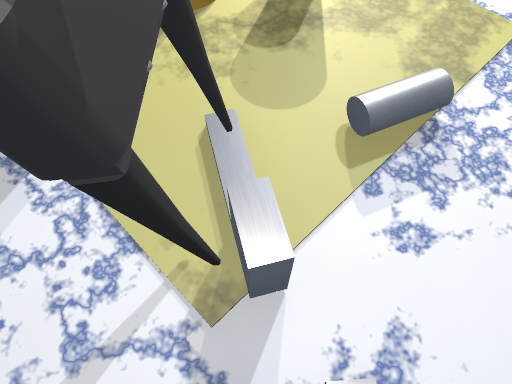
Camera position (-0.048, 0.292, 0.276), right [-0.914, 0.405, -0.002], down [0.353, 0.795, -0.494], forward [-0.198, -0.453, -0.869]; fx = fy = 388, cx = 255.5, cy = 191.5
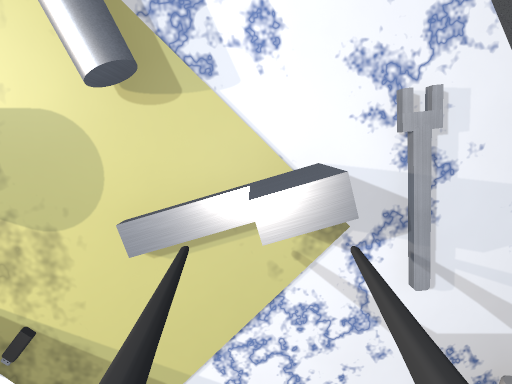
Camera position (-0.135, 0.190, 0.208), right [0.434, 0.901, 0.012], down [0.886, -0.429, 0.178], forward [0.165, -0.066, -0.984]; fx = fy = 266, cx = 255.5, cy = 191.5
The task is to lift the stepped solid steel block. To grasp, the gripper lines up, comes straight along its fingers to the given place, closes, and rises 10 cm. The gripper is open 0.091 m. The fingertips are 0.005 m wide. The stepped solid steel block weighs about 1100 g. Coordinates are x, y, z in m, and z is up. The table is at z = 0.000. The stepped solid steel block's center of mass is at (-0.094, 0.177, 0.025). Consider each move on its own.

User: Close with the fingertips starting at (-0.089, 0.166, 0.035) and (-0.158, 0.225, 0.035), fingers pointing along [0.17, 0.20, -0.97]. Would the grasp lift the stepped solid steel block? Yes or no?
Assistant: No

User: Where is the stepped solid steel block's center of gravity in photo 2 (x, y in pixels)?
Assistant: (261, 204)

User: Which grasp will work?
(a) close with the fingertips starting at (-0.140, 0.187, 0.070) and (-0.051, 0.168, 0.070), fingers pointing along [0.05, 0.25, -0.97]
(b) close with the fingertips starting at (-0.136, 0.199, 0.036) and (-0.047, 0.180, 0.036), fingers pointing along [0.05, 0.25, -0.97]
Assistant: (b)

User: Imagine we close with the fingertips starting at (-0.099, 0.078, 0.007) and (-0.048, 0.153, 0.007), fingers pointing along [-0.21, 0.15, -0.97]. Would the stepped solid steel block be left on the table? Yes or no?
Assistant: Yes

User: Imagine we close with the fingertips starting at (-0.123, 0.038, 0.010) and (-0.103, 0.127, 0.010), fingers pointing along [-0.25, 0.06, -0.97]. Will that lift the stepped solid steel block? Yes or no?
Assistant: No

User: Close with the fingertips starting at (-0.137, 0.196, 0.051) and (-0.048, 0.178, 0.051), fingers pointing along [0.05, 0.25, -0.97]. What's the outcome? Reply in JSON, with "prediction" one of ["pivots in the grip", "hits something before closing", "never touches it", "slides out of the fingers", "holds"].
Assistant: {"prediction": "holds"}

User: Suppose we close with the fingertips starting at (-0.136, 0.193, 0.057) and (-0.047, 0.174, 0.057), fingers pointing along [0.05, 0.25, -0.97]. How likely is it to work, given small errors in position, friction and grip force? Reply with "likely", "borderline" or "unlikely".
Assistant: likely
